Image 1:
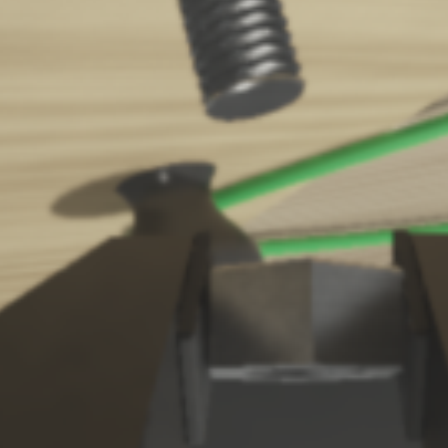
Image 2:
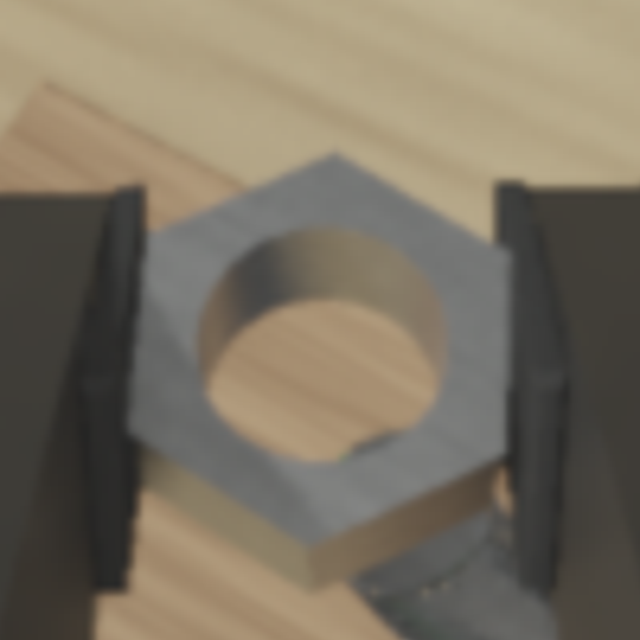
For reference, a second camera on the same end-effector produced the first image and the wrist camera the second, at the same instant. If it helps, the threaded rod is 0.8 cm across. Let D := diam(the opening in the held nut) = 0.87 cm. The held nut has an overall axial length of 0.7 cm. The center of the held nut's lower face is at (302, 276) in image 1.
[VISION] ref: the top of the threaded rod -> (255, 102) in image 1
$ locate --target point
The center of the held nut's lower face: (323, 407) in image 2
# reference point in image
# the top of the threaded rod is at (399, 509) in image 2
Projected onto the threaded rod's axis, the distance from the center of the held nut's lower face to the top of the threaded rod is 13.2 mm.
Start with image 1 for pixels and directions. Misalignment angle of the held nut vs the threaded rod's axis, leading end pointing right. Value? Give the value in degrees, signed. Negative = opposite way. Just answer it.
14
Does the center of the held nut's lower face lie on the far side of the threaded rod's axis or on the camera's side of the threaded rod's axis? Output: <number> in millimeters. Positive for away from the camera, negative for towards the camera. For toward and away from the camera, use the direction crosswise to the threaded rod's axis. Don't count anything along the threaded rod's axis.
0
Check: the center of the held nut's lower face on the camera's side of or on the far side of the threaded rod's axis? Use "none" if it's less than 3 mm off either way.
none
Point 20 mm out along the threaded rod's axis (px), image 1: (327, 370)
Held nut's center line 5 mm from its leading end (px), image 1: (303, 347)
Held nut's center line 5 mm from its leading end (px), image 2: (322, 360)
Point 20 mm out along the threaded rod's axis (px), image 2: (276, 347)
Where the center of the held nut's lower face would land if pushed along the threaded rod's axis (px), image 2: (398, 505)
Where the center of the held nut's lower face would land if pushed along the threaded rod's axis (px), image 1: (256, 103)
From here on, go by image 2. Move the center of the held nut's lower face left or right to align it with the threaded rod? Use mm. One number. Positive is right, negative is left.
0
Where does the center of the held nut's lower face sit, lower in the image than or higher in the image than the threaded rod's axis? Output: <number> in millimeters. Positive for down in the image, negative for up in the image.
0
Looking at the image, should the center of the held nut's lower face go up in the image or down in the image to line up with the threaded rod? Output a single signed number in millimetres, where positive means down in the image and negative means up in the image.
0
